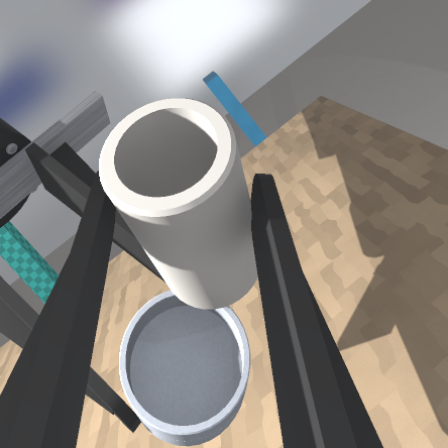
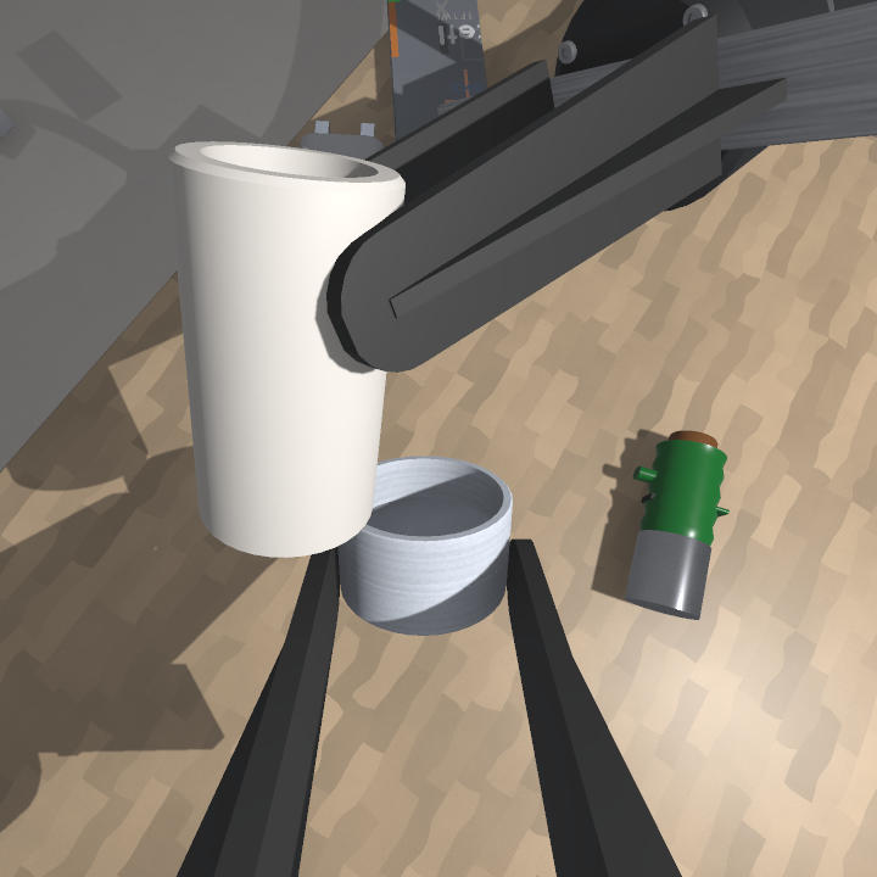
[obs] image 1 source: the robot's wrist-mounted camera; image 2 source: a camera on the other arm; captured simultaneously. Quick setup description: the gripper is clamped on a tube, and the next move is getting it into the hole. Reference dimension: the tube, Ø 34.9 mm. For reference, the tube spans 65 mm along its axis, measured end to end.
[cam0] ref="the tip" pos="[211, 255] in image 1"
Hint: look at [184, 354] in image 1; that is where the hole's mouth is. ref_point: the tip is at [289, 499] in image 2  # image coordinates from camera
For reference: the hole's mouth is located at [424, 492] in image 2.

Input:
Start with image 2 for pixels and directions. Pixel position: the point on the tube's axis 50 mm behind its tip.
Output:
[291, 258]
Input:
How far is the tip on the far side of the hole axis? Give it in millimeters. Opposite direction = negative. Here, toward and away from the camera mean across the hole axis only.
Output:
-8.1
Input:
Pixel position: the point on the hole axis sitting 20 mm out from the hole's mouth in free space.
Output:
[424, 411]
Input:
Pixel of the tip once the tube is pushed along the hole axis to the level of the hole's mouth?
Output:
[291, 518]
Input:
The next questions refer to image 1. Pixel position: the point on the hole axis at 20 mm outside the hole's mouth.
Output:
[181, 334]
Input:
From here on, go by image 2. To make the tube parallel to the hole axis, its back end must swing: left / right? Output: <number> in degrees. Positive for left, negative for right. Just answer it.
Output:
6
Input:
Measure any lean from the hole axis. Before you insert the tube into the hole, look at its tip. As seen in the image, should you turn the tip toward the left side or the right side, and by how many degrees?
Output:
The right side, 6 degrees
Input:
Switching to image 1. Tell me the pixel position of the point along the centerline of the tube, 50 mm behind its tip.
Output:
[178, 180]
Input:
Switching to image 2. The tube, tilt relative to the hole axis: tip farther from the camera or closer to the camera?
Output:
Farther
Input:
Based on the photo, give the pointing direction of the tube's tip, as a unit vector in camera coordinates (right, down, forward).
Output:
[-0.14, 0.85, 0.51]
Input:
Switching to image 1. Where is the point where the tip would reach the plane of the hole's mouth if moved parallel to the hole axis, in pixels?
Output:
[211, 261]
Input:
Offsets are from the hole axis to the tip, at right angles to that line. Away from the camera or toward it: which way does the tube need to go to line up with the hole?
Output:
toward
